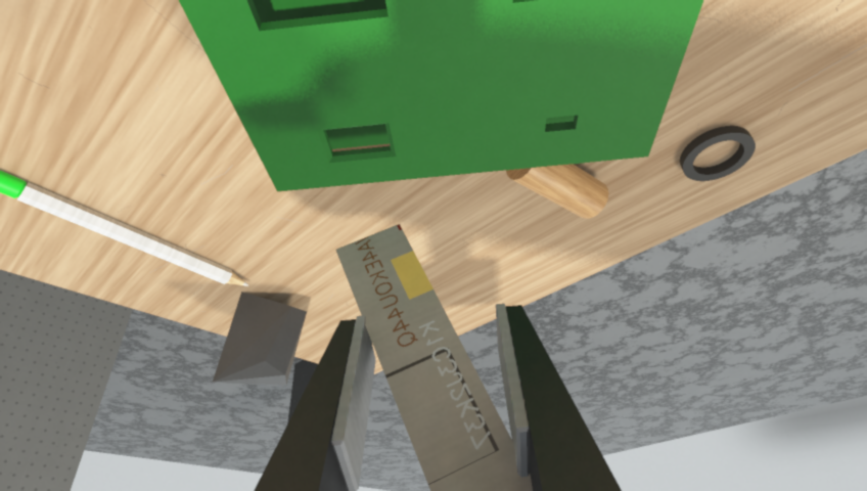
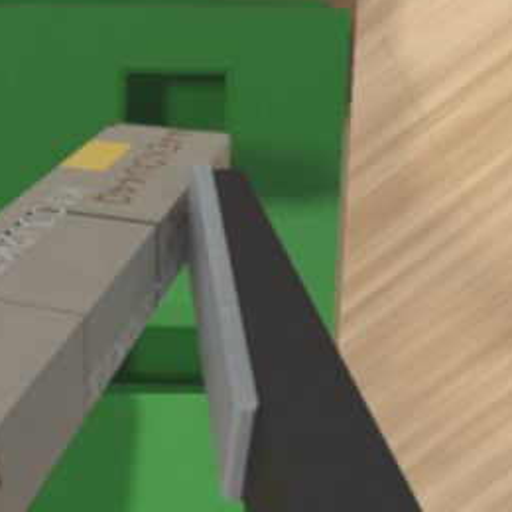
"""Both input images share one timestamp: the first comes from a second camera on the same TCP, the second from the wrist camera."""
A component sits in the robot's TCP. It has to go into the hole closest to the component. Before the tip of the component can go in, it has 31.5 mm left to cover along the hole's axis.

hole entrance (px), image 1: [357, 143]
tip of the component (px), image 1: [370, 245]
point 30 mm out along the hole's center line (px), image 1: [351, 240]
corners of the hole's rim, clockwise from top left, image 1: [322, 133], [385, 126], [391, 153], [332, 159]
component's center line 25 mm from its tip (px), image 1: [414, 342]
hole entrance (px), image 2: [176, 103]
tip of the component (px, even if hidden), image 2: [171, 158]
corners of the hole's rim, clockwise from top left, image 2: [126, 74], [227, 75], [225, 132], [125, 132]
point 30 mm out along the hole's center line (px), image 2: [204, 157]
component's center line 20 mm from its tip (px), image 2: [118, 214]
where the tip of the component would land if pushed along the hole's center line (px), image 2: [148, 102]
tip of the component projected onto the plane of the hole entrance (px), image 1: [374, 142]
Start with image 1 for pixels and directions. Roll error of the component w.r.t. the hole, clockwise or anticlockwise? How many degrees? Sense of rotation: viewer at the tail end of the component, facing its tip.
1° anticlockwise
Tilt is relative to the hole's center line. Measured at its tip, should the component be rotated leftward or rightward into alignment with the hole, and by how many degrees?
Rightward, 20°
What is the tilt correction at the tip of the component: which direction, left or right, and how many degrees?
Right, 20°
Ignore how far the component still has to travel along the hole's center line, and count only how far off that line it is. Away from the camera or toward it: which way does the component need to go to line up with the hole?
away
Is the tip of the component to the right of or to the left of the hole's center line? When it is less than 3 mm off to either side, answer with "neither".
right
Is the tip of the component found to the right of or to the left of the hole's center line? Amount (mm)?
4 mm right
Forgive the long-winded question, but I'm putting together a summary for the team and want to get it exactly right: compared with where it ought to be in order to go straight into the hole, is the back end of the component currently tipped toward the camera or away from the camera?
Toward
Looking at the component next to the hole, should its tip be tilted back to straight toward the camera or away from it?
Its tip should be tilted back toward the camera.
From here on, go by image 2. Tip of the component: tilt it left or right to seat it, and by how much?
Left by 21°
